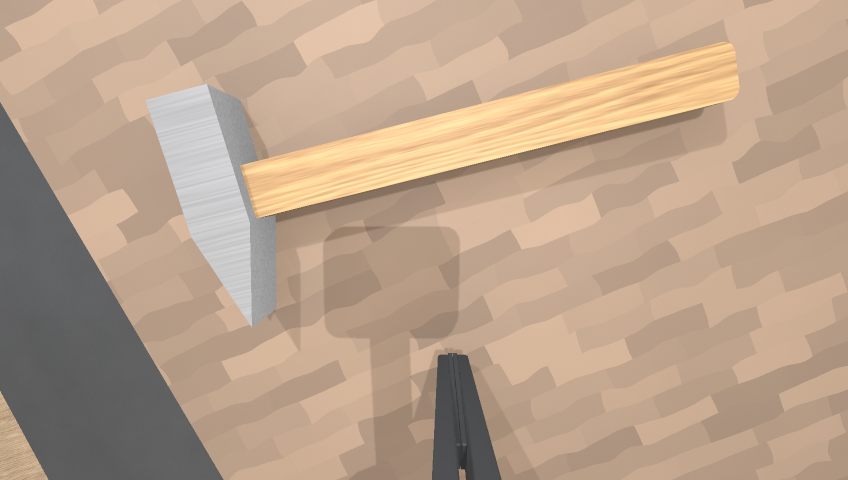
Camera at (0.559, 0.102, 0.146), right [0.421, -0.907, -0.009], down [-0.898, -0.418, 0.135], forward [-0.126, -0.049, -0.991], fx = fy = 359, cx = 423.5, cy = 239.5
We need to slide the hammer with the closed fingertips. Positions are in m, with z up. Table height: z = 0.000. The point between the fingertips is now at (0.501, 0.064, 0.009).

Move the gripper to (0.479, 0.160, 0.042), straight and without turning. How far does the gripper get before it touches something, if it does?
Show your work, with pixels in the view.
Path of the gripper's tip: (452, 363) to (147, 347)
Height above the table: 0.009 m to 0.042 m
Nothing is in the way.
Answer: All the way
